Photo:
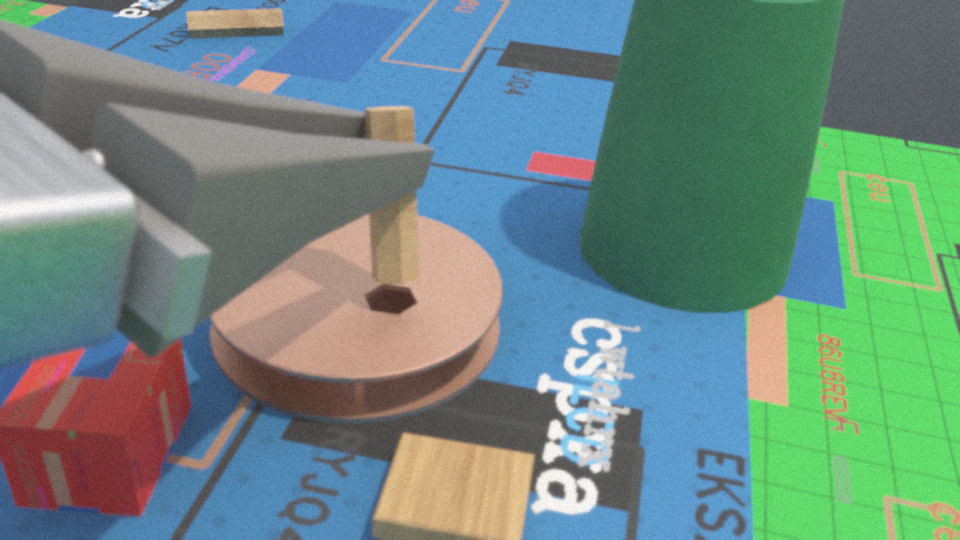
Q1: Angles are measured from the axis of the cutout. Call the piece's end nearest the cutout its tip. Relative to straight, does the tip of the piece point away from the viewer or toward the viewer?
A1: toward
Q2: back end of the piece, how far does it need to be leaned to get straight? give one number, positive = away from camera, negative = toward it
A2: -19.1°
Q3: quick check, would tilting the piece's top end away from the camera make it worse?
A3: yes
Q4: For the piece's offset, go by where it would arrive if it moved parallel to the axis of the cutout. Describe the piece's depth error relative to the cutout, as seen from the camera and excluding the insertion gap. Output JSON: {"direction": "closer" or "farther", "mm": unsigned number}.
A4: {"direction": "closer", "mm": 0.9}
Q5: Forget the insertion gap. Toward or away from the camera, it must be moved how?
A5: Away from the camera
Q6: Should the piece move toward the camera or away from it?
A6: away
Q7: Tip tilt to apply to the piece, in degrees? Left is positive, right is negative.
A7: +2.7°
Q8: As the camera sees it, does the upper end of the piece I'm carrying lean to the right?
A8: No
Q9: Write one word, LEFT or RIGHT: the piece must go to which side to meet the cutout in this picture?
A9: LEFT
